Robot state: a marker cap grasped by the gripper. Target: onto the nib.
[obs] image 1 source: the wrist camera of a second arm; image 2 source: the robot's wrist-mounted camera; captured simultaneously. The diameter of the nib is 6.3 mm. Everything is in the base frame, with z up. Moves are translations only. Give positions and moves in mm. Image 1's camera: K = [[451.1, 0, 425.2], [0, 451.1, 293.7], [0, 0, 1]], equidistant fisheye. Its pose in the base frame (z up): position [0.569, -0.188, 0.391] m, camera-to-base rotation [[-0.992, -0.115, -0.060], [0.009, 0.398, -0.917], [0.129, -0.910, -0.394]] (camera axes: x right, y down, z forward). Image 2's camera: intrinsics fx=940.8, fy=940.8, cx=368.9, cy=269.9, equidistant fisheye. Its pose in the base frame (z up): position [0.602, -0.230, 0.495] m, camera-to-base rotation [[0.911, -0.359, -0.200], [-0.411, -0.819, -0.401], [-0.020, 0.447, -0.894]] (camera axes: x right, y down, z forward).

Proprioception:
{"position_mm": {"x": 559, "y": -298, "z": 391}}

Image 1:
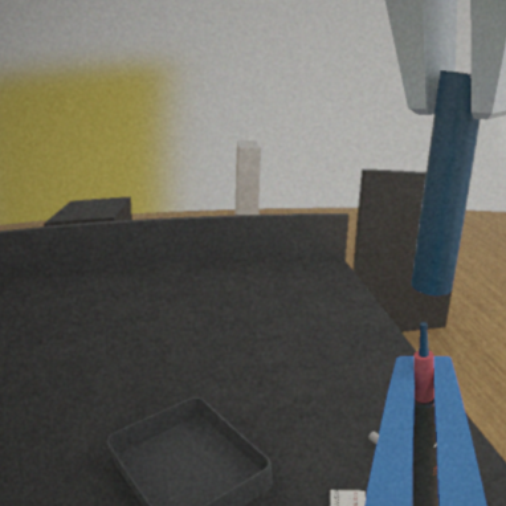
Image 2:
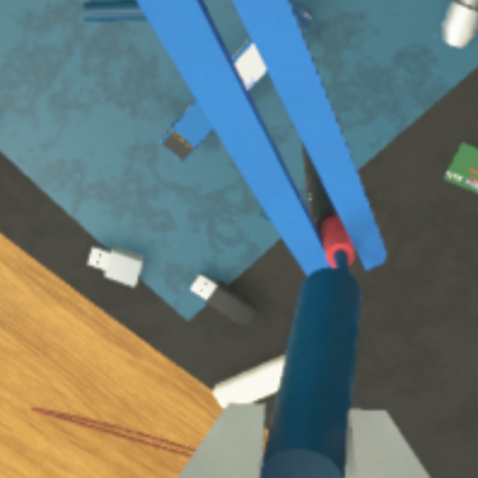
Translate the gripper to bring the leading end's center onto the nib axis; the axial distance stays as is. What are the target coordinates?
{"x": 561, "y": -301, "z": 391}
